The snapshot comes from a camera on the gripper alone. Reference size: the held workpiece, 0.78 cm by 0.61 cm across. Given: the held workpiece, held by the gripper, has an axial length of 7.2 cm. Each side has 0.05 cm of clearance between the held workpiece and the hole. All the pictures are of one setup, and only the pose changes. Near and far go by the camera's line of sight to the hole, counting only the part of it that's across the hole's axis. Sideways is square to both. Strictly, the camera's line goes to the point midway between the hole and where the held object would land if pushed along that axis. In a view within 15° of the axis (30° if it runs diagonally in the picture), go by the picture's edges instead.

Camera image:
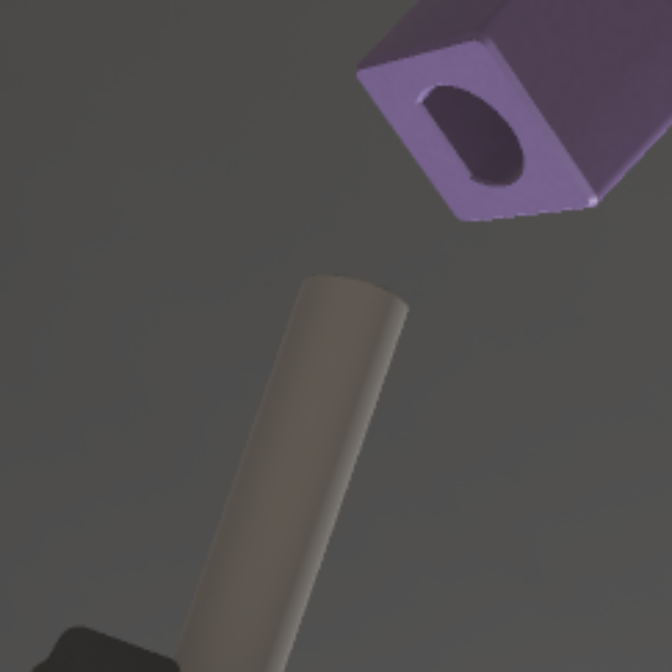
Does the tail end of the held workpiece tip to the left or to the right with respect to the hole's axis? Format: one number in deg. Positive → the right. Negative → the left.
+24

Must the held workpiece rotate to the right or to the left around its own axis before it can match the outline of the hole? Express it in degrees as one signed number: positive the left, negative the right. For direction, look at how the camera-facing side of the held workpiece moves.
+1

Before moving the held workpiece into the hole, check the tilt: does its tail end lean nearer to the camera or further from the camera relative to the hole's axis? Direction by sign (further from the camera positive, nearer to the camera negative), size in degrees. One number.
+6

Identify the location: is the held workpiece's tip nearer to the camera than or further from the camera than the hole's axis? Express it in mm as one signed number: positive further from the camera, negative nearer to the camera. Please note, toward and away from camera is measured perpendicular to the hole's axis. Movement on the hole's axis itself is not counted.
+3
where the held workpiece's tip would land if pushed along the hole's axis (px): x=470, y=172

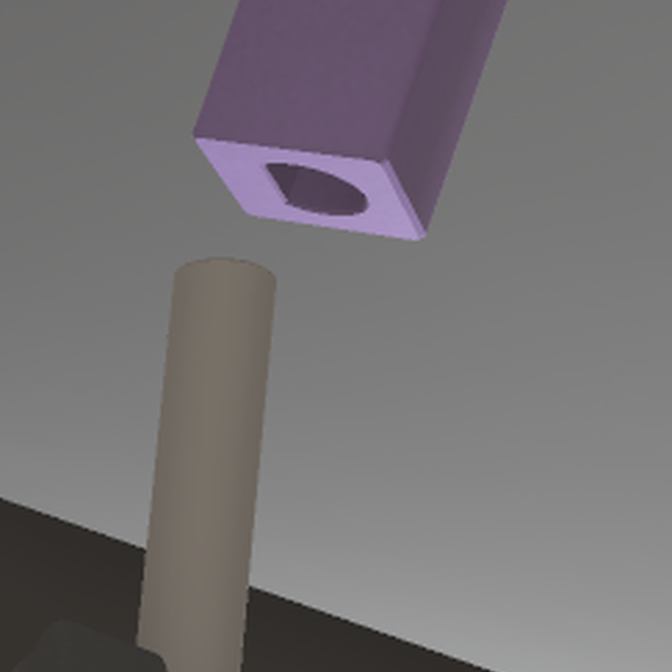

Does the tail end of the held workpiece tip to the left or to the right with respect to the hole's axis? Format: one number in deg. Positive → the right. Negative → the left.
+13

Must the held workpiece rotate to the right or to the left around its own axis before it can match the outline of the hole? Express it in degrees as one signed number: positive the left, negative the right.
-19

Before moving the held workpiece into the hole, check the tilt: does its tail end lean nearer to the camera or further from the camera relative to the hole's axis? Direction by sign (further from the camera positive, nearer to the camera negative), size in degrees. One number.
-6

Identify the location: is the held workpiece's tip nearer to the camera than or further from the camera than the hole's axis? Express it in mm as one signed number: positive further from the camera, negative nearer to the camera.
-3
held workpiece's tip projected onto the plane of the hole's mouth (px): x=264, y=161

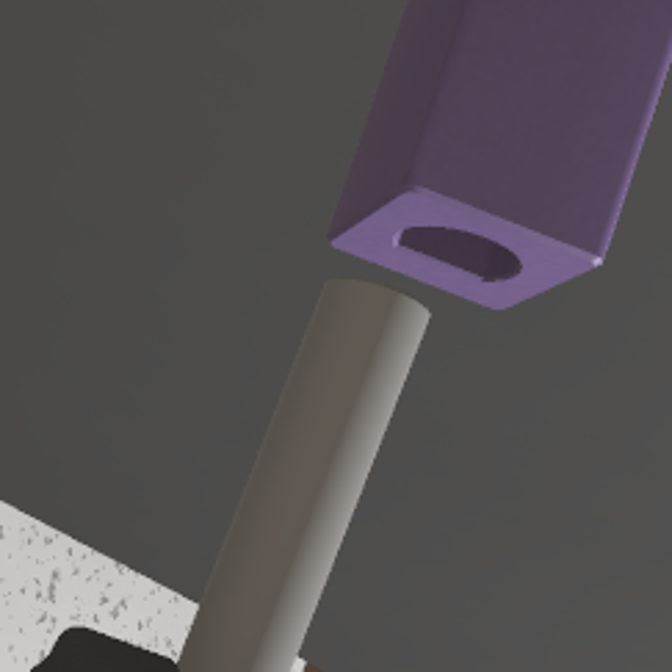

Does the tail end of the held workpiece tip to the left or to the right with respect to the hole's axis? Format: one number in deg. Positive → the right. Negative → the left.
-3

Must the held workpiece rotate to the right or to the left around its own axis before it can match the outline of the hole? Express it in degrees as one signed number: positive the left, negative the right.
+6

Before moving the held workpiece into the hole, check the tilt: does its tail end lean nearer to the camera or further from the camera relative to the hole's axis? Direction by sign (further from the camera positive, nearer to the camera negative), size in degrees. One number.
+4

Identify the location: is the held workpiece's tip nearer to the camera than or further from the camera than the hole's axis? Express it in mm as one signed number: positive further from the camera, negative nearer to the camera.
-2
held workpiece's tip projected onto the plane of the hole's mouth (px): x=401, y=228

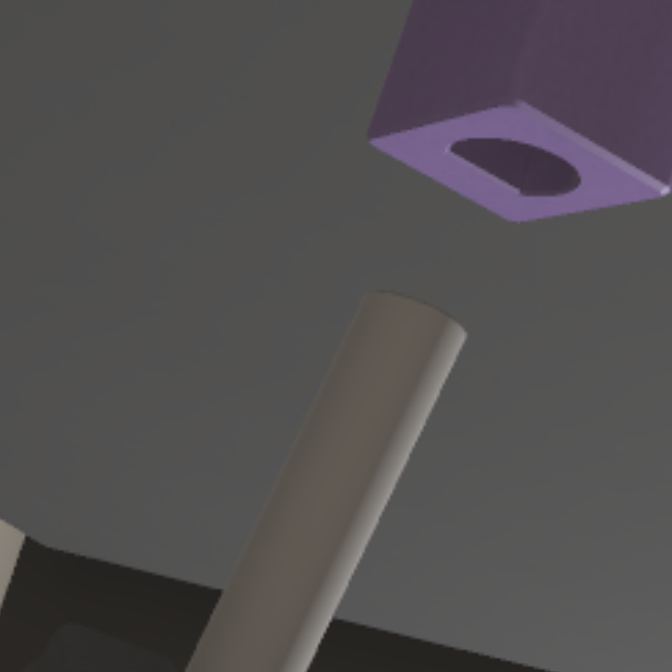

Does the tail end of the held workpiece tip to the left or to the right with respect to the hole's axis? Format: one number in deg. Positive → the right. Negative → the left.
-6

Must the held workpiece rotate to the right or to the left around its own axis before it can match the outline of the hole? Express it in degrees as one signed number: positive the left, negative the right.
+2

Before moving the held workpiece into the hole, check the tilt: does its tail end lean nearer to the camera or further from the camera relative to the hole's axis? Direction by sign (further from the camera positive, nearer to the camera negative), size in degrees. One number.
+1

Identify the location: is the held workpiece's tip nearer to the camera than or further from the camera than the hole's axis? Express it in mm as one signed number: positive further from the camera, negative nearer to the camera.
+4
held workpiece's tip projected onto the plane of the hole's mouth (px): x=462, y=178

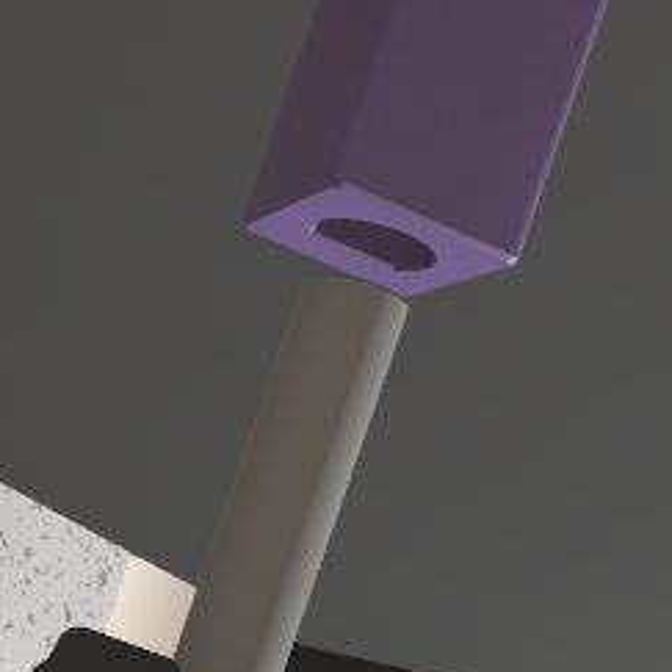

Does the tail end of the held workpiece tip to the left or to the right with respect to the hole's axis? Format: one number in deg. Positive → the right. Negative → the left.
0

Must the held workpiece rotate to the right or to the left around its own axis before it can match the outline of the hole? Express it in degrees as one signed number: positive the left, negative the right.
0

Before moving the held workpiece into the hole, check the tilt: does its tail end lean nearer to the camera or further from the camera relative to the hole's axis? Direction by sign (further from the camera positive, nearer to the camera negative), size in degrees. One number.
0

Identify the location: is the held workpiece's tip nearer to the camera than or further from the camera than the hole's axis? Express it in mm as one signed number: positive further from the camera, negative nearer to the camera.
0
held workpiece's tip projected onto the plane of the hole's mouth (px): x=372, y=245

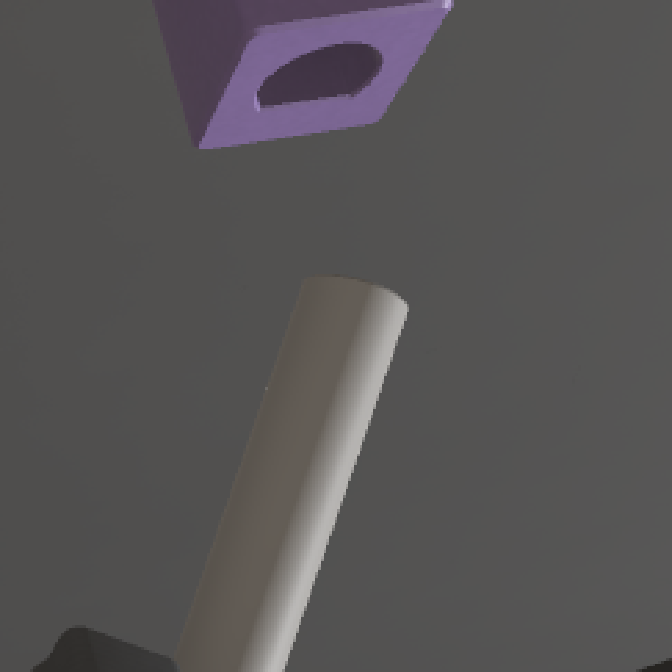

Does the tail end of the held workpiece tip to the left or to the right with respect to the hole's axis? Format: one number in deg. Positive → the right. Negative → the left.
-33

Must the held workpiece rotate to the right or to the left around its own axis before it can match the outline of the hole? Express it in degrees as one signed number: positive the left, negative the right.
+30

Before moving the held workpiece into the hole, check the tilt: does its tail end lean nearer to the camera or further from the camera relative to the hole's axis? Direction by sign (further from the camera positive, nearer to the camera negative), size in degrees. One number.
+1

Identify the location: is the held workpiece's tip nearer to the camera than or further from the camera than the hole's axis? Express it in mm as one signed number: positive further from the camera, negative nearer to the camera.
+3
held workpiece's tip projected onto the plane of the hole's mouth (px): x=301, y=110

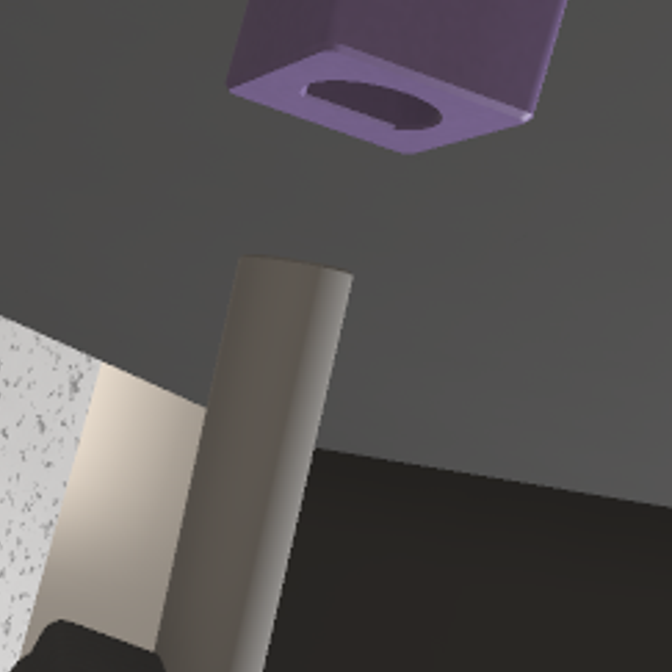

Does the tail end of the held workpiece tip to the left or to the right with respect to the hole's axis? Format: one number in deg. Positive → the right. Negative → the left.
+3

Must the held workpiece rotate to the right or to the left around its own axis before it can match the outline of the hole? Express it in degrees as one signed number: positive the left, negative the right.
-1

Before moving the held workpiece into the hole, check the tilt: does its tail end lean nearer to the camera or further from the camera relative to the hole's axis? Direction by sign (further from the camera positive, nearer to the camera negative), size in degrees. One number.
+7

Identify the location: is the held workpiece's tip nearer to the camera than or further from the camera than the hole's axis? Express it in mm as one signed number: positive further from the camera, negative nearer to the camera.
+4
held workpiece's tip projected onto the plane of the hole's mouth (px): x=338, y=115

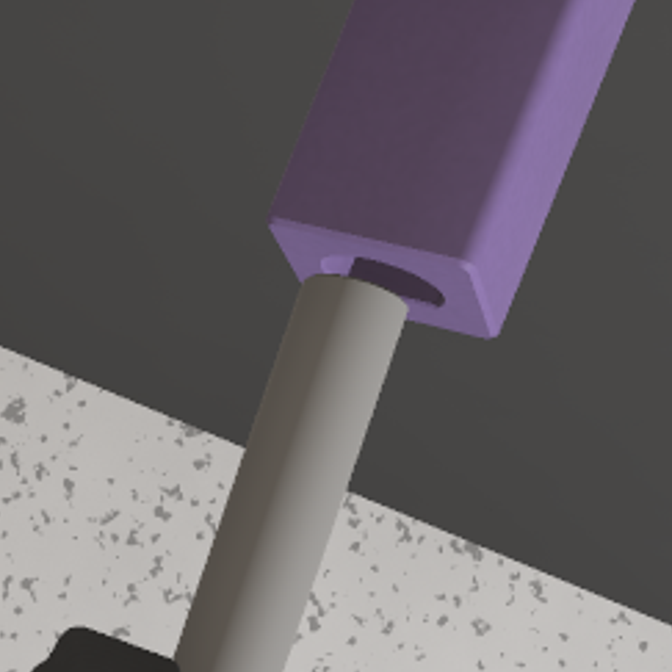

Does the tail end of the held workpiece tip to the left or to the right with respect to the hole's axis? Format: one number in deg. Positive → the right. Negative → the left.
+3

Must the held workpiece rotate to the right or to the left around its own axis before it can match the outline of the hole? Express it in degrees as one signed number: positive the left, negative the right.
+19

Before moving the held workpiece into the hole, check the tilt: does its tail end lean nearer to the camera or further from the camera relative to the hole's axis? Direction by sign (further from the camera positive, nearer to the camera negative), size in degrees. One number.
-1

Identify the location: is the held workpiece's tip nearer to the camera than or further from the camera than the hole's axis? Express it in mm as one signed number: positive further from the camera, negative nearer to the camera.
-1
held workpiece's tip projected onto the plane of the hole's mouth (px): x=363, y=274
